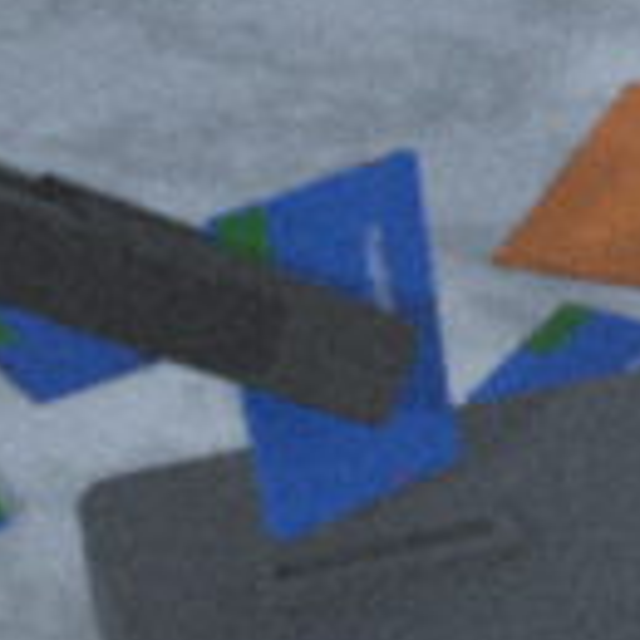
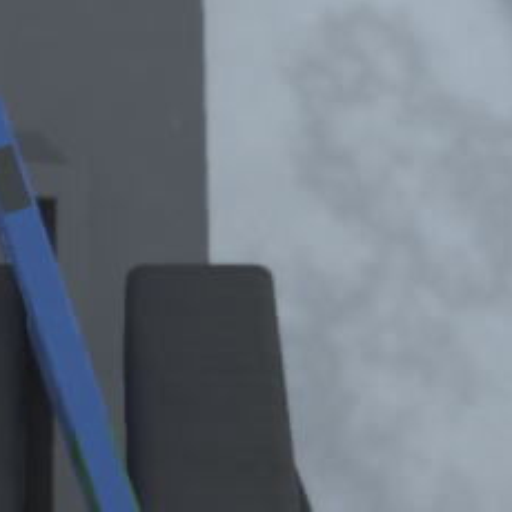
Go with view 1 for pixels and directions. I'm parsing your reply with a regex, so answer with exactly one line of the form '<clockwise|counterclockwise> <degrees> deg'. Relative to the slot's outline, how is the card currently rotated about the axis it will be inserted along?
counterclockwise 20.0 deg
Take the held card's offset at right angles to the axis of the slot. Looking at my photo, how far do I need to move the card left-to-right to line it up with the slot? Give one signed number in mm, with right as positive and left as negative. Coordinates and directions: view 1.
+2.1 mm
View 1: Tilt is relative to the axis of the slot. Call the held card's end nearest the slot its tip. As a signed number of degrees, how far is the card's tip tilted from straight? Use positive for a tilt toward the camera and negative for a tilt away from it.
+11.4°
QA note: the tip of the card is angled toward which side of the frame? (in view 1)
Right
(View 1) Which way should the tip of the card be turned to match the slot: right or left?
Left
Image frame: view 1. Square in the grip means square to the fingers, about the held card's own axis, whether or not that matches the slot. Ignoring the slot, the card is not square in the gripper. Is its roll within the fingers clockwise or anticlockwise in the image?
Anticlockwise
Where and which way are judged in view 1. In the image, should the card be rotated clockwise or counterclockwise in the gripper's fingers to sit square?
clockwise
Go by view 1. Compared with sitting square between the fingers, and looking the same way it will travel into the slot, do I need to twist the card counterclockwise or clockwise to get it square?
clockwise
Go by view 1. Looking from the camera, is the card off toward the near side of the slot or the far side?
Near side
